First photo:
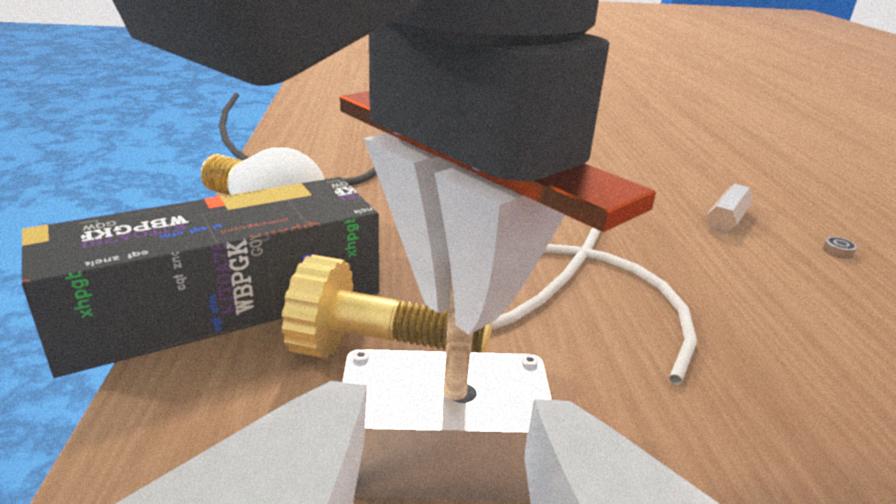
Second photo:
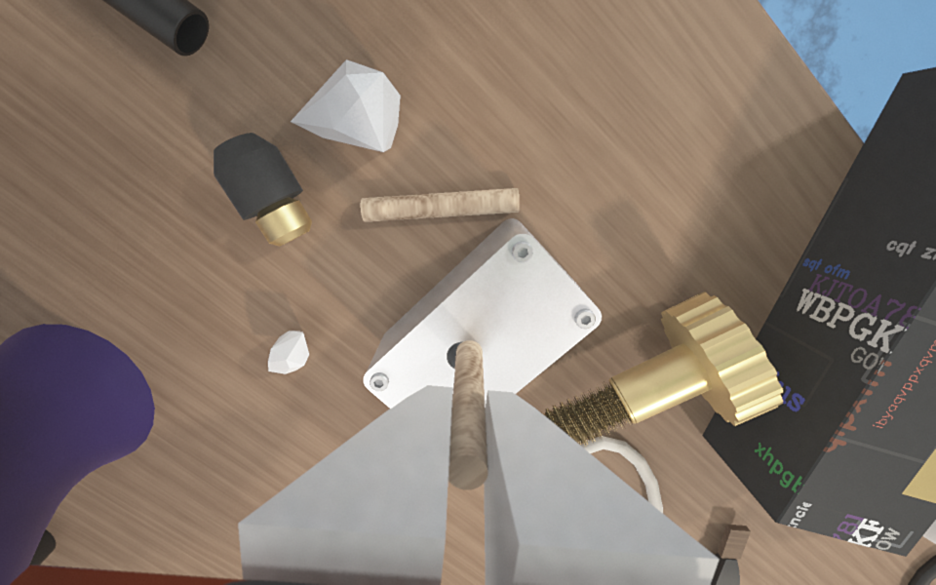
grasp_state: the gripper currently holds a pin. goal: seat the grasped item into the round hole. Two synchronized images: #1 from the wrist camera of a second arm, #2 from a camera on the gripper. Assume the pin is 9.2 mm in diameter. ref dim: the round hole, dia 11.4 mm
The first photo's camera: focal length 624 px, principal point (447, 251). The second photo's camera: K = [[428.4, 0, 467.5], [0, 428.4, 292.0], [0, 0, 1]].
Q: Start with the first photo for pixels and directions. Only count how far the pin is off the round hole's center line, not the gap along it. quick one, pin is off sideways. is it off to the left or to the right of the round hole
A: to the left

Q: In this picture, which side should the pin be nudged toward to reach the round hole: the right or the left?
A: It should be nudged toward the right.

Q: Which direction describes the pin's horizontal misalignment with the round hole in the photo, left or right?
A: Left
